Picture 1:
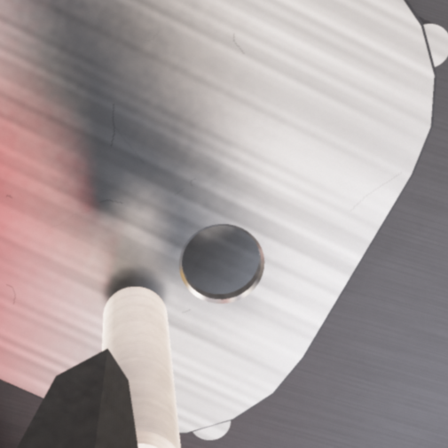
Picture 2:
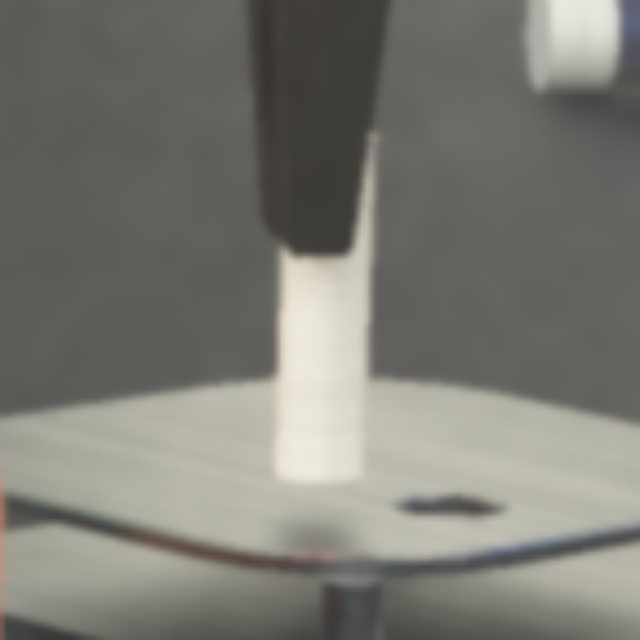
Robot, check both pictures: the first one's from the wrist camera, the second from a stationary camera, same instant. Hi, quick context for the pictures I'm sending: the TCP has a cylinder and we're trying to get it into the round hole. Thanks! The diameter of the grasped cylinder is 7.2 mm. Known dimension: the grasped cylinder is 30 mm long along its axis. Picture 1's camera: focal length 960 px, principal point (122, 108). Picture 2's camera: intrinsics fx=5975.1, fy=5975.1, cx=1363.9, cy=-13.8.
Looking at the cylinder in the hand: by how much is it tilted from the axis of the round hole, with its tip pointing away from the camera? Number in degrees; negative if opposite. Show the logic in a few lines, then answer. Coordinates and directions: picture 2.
Tip at (318, 482)
10 mm back along its center line: (322, 365)
If it were straight, that would be at (322, 365)
The difference has a component of 0.0 px away from the camera
At about 2.25 px/mm, that's 0.0 / 2.25 = 0.0 mm
Its tail end leans asin(0.0 / 10) = 0° that way
So: 0
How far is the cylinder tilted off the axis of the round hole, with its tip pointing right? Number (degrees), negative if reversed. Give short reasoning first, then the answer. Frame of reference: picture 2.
Tip at (318, 482)
10 mm back along its center line: (322, 365)
If it were straight, that would be at (322, 365)
The difference has a component of 0.0 px left
At about 12.05 px/mm, that's 0.0 / 12.05 = 0.0 mm
Its tail end leans asin(0.0 / 10) = 0° that way
So: 0
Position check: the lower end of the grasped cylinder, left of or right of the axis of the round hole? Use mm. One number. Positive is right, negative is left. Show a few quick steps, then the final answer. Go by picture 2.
Tip at (318, 482), round hole at (450, 506)
Gap along the axis ≈ 2.1 mm
Pushed straight in, it lands at (317, 506)
Its miss has a component of 133.0 px left
Scale that way ≈ 11.96 px/mm
Offset = 133.0 / 11.96 = 11.1 mm
So: -11.1
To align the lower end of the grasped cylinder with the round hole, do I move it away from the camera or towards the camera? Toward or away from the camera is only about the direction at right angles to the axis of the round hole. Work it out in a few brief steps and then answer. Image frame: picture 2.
Picture 2: tip at (318, 482), round hole at (450, 506)
Picture 1: tip at (135, 313), round hole at (221, 264)
Let g be the gap along the axis, d the offset away from picture 2's camera, and s the offset to the right in picture 2
s ≈ -11.1 mm
In picture 2 it looks 1.7 mm out along the axis: 0.98 g + 0.21 d = 1.7
In picture 1 it looks 3.1 mm out along the axis: 0.4 g - 0.91 d - 0.08 s = 3.1
Solving: g = 2.1 mm, d = -1.5 mm
So: away
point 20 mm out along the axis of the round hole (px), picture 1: (243, 347)
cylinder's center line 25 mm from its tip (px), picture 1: (138, 437)
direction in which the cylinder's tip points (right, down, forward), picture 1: [0.00, -0.24, 0.97]
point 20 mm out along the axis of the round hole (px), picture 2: (459, 274)
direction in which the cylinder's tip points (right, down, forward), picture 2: [-0.06, 0.99, 0.12]
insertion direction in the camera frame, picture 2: [-0.06, 0.99, 0.12]
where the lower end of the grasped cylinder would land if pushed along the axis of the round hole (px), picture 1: (134, 305)
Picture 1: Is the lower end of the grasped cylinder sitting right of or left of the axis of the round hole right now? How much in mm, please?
left, 10.6 mm
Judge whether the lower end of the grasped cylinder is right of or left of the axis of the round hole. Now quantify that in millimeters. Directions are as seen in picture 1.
left, 10.6 mm
